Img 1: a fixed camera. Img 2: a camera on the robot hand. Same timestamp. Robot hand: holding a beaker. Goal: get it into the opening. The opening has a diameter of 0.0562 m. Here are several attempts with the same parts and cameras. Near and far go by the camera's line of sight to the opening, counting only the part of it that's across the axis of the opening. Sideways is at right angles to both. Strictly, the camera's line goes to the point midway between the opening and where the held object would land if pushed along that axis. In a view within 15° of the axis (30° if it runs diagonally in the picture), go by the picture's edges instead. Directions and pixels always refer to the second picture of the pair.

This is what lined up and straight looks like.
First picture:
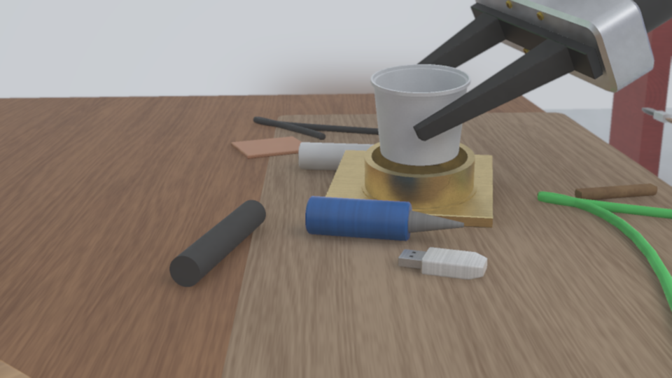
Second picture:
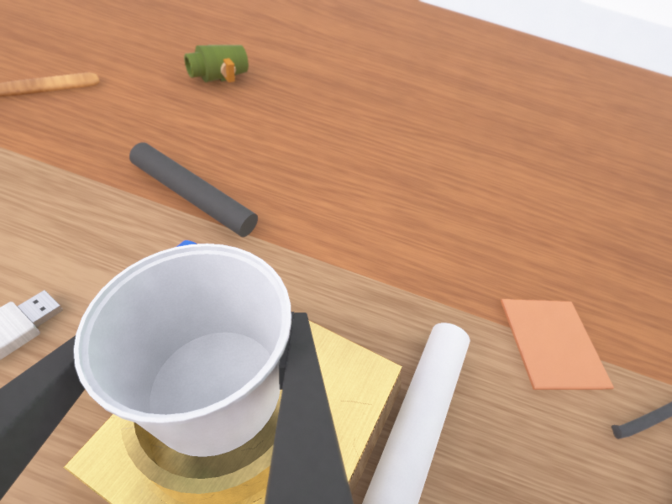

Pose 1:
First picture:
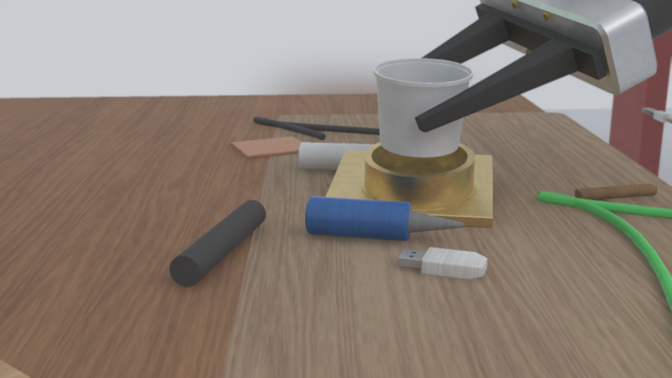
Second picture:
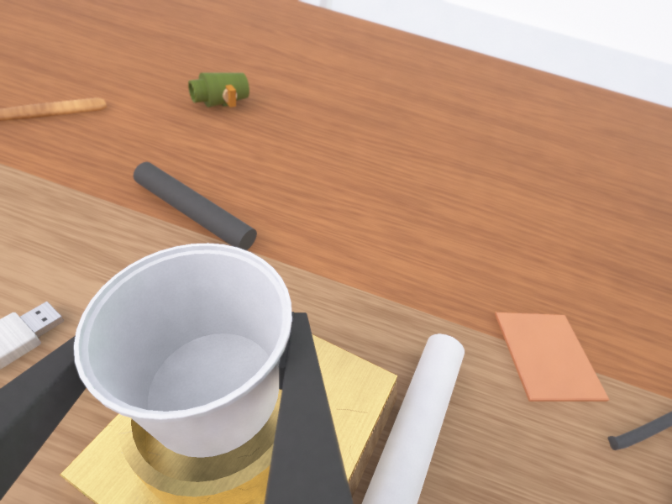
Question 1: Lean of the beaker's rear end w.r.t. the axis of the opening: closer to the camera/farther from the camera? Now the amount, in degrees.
3° closer
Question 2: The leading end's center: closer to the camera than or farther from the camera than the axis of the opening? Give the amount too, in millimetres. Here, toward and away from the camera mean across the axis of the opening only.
0.8 mm closer
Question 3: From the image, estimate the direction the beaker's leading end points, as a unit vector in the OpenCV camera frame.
[-0.06, 0.69, 0.72]

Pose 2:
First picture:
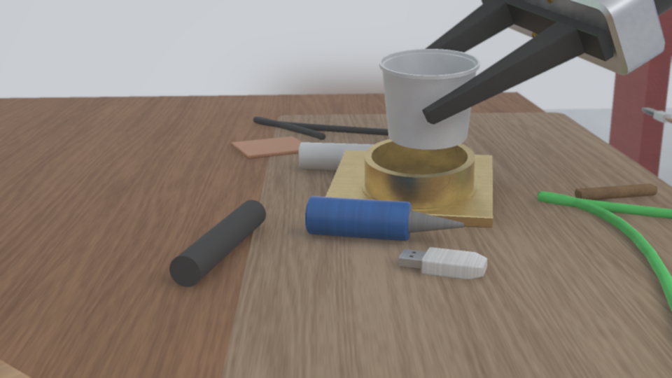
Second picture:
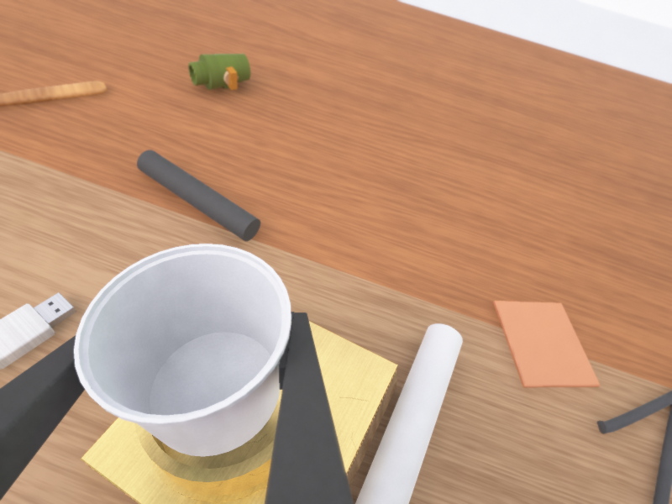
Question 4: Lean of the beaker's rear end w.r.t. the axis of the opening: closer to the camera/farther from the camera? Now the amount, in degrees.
0°
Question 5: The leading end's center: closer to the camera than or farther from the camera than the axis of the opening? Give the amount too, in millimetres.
4.4 mm closer
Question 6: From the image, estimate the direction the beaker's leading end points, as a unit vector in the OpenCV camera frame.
[-0.05, 0.68, 0.74]
